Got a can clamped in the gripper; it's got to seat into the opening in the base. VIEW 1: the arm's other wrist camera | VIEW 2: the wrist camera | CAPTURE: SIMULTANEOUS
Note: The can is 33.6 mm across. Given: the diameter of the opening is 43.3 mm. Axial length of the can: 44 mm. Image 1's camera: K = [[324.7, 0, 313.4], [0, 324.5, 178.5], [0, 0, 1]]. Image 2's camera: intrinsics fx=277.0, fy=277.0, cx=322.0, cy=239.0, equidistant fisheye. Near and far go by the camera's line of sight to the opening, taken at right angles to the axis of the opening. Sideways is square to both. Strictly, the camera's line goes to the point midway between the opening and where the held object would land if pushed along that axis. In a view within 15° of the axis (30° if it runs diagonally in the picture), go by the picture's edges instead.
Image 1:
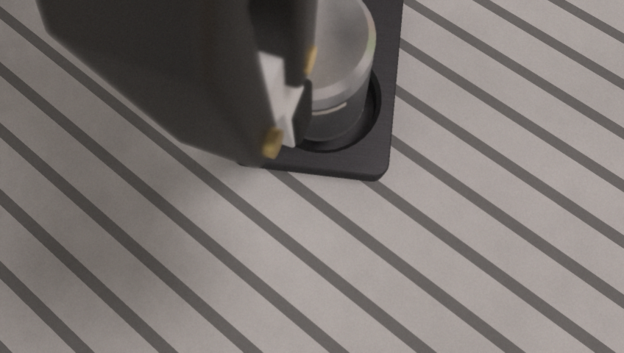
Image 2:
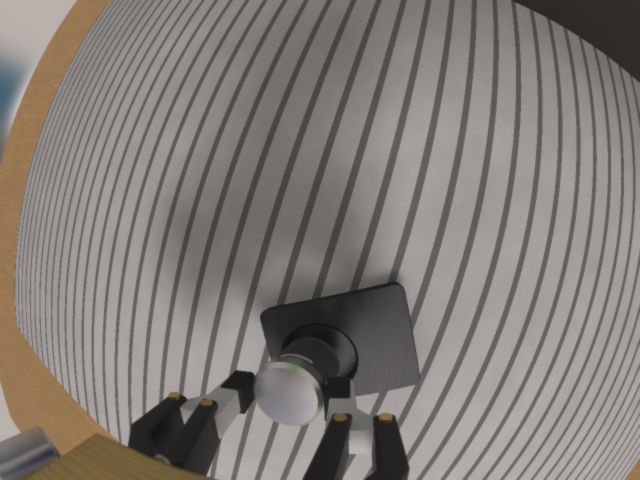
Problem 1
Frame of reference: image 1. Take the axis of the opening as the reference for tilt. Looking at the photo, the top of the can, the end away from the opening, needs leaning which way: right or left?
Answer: right
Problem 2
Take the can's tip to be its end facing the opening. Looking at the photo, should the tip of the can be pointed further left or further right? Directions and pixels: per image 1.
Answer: It should be pointed further left.
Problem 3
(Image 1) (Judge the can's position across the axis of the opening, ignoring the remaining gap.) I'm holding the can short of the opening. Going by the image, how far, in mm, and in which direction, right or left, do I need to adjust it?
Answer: 0.8 mm, right
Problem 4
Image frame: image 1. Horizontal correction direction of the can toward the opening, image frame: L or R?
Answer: R
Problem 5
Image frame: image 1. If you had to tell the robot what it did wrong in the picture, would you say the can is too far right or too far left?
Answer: I'd say it's too far left.
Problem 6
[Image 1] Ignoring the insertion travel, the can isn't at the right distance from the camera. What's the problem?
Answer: It's too close to the camera.
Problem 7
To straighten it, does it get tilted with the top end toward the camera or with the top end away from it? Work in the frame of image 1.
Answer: Top away
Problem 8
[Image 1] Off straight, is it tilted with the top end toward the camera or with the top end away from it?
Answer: Top toward
